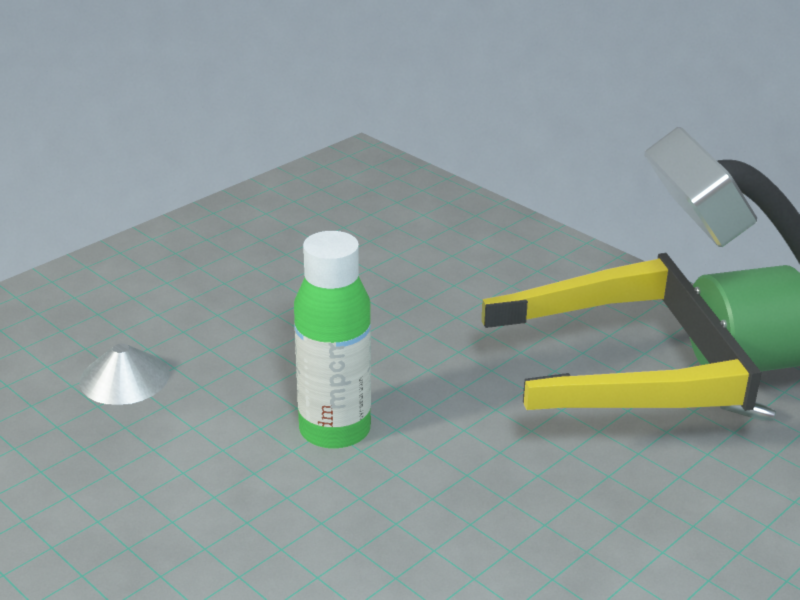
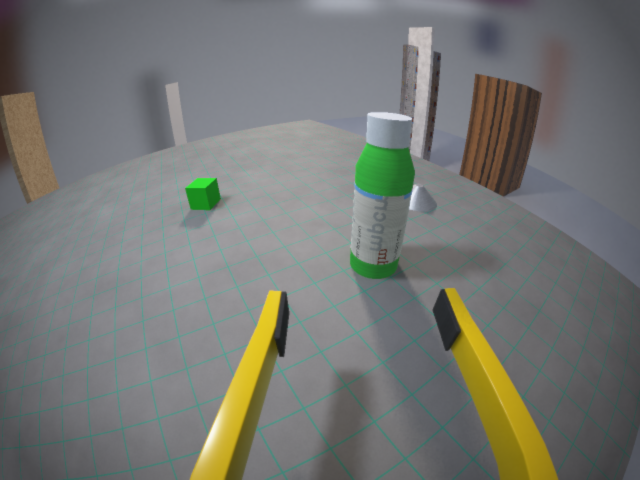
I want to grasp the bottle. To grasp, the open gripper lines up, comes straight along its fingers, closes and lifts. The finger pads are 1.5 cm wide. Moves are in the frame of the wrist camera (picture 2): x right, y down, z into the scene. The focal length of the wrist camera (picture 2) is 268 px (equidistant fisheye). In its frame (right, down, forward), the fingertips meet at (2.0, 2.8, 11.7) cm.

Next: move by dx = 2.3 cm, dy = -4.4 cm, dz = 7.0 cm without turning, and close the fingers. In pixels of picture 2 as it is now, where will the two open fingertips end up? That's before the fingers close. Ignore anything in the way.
(333, 217) and (426, 218)

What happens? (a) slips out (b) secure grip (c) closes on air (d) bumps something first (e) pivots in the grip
b

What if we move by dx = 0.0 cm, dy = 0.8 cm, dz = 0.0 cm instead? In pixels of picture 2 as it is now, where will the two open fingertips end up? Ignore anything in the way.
(288, 319) and (434, 315)

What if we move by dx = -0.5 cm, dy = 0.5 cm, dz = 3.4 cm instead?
(286, 296) and (404, 295)

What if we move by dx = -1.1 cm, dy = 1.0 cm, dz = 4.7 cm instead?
(280, 300) and (389, 300)

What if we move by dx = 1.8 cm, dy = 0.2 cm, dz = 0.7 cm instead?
(328, 302) and (461, 297)

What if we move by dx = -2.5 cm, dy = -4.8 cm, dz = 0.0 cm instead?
(234, 196) and (386, 195)

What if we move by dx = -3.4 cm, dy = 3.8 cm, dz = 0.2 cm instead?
(225, 369) and (362, 375)

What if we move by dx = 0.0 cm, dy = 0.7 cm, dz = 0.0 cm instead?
(288, 317) and (435, 313)
